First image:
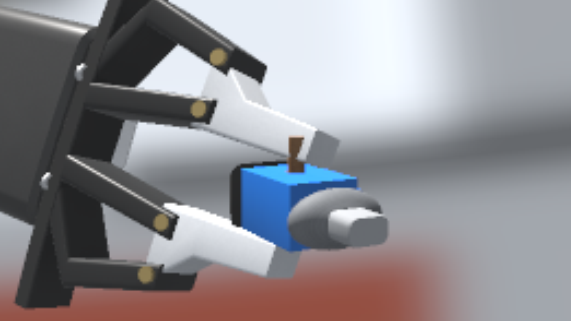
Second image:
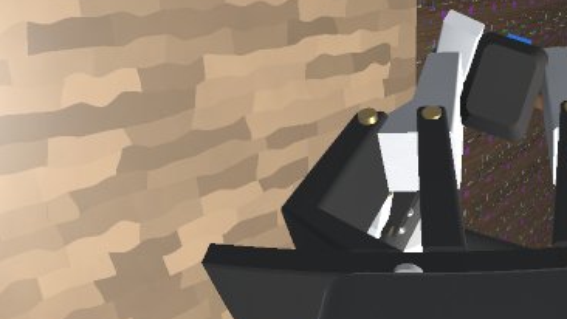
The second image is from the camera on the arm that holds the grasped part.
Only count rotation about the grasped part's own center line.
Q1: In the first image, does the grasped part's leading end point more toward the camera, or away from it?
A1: toward
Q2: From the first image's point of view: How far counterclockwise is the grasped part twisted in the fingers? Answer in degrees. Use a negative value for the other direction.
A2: 21
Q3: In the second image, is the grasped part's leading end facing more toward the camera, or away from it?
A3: away
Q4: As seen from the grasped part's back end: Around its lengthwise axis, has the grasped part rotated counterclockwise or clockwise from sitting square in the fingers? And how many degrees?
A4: clockwise, 21 degrees
